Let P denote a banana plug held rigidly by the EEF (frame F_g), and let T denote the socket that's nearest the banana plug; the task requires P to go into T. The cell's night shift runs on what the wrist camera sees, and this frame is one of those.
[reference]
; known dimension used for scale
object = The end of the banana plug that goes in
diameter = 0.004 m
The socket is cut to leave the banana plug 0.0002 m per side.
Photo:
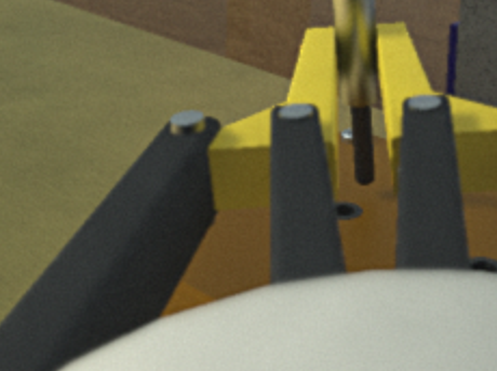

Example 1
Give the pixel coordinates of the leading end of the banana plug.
[365, 181]
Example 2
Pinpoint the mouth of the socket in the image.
[343, 210]
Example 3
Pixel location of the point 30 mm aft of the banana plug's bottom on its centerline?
[356, 39]
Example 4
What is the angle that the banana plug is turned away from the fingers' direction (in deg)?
90.0 degrees
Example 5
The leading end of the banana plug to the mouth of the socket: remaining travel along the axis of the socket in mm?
2.5 mm
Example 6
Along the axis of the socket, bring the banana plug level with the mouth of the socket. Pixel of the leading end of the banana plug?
[364, 193]
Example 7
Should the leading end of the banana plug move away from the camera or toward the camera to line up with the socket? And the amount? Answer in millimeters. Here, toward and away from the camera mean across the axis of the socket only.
toward, 7.6 mm
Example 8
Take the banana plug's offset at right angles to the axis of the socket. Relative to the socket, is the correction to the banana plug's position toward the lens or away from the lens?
Toward the lens
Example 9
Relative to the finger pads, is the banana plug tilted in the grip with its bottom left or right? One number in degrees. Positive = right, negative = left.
0.0
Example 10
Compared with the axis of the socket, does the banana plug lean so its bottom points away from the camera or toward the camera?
away
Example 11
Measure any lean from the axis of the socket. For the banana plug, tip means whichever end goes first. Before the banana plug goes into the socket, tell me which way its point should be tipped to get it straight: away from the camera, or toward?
Toward
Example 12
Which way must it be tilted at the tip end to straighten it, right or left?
left
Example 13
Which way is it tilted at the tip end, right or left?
right
